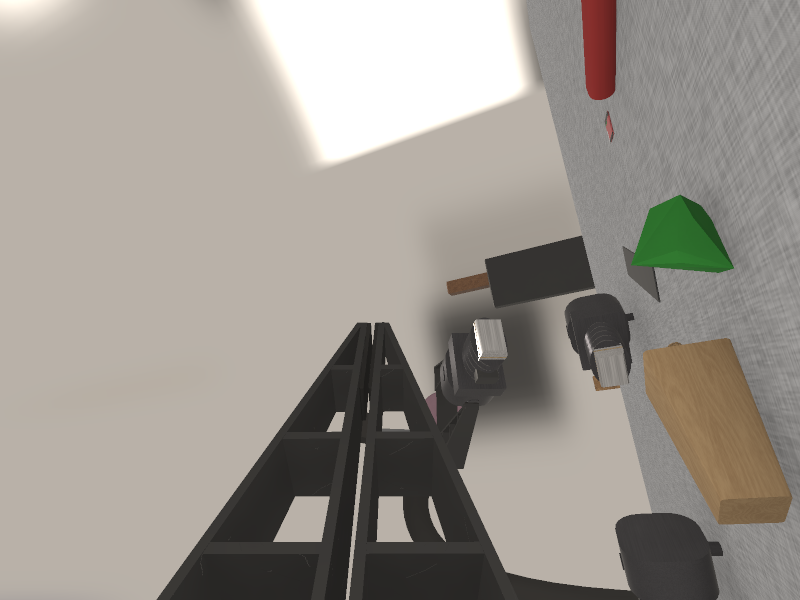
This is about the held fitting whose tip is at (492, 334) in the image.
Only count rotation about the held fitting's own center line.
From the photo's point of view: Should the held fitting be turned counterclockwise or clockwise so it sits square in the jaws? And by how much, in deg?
clockwise, 3.9°
